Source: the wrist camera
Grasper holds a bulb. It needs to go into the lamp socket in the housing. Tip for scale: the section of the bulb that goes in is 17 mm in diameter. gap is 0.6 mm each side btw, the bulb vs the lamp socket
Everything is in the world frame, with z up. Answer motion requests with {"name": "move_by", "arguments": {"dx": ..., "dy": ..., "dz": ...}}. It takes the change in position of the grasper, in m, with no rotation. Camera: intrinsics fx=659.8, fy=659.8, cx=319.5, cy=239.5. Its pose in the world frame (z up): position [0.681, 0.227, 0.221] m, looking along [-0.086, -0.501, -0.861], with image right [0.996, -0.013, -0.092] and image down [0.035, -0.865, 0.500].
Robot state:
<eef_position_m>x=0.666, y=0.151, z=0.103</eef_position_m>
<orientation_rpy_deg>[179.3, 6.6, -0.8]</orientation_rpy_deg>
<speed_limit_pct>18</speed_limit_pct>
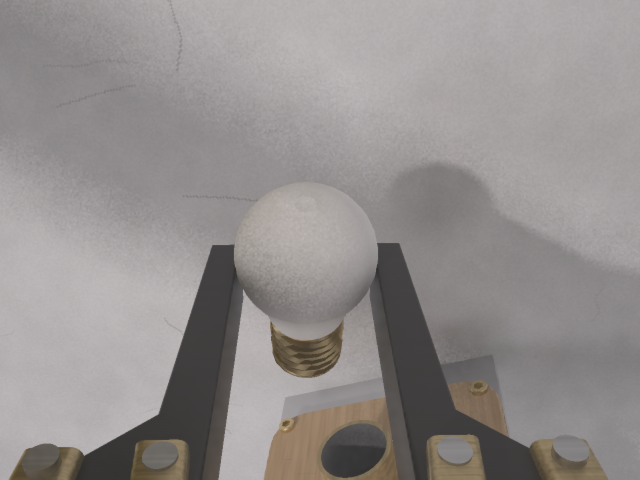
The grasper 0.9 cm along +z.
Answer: {"name": "move_by", "arguments": {"dx": 0.000, "dy": 0.000, "dz": 0.009}}

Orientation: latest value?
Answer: [179.3, 6.6, -0.8]
